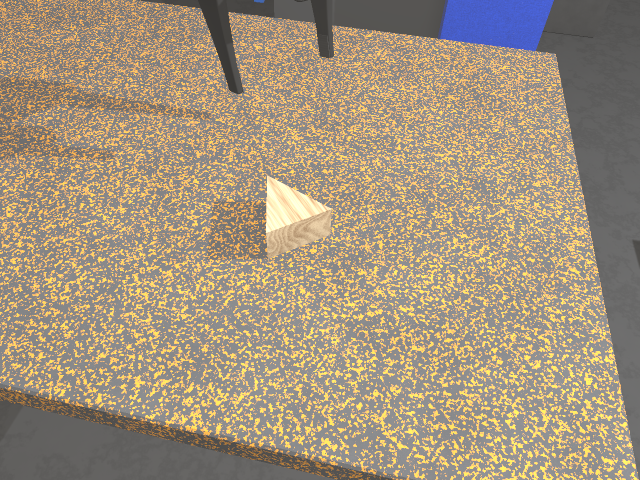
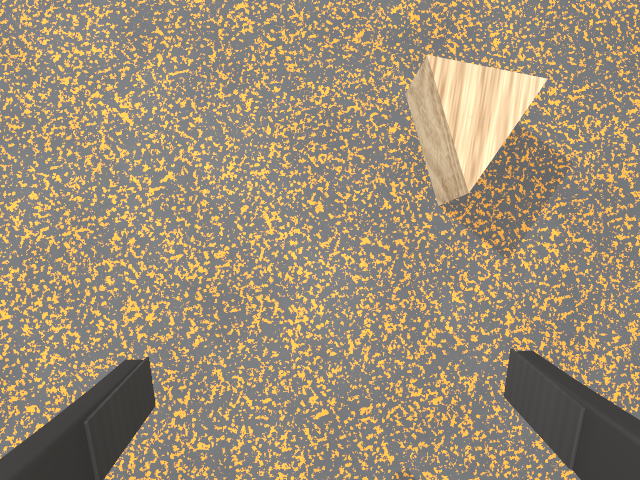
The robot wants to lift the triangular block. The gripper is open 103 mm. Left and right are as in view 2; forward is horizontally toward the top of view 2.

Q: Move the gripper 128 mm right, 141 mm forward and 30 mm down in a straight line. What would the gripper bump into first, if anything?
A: Nothing
